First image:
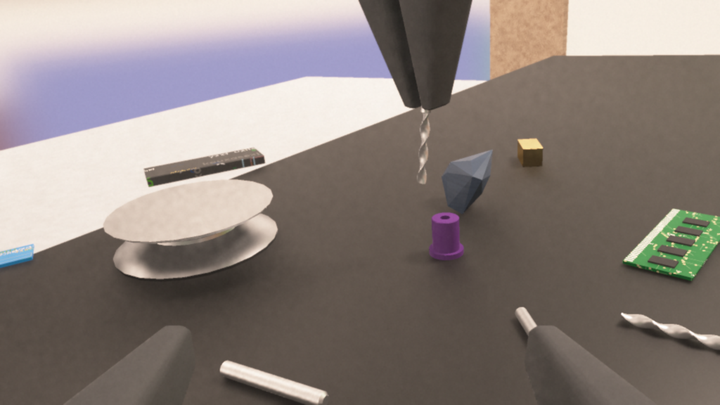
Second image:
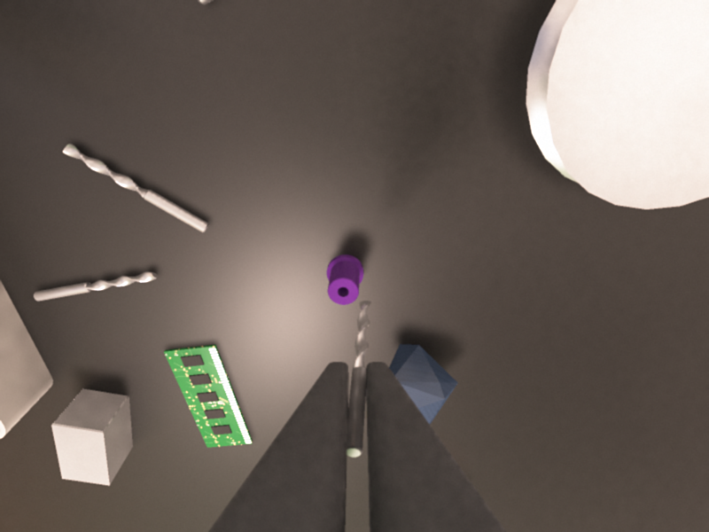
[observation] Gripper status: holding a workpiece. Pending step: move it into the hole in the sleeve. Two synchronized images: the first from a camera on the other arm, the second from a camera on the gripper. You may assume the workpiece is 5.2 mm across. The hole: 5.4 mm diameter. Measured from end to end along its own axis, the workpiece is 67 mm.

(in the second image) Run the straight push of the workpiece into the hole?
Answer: Not yet. Tilt the workpiece's tail end 2° right and 6° closer to the camera, pivoting on its leading end. Shift the workpiece 9.9 mm left and 6.9 mm farther from the camera. Then slide it straight in.
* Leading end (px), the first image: x=421, y=182
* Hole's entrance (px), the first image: x=445, y=217
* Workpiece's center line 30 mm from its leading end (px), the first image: x=425, y=126
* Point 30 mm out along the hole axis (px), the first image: x=443, y=163
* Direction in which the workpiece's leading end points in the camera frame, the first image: [-0.03, 0.95, 0.32]
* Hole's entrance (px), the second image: x=343, y=292
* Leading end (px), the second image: x=365, y=302
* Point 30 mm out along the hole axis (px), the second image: x=339, y=330
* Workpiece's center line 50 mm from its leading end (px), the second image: x=357, y=401
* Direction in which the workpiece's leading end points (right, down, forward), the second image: [0.07, -0.55, 0.83]
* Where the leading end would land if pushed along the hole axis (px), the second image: x=365, y=280
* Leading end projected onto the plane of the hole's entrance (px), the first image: x=423, y=216
